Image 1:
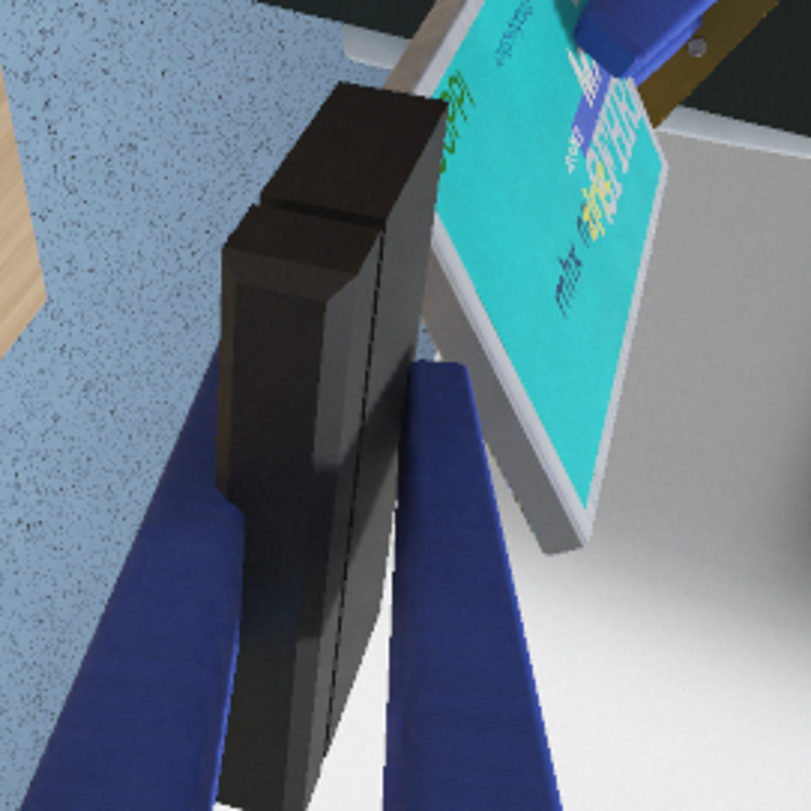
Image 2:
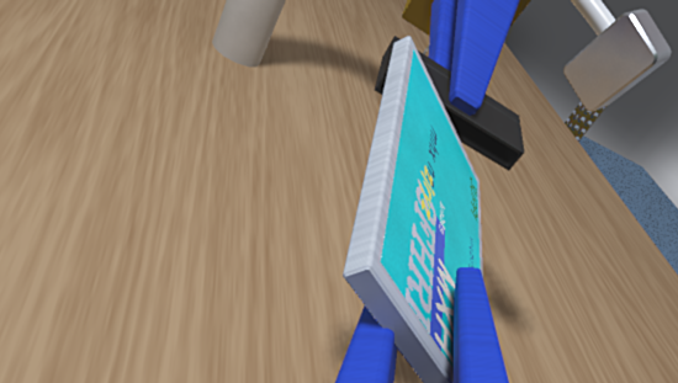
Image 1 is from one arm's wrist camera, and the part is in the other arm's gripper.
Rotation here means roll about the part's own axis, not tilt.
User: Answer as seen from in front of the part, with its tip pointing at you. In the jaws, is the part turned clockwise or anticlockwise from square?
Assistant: clockwise
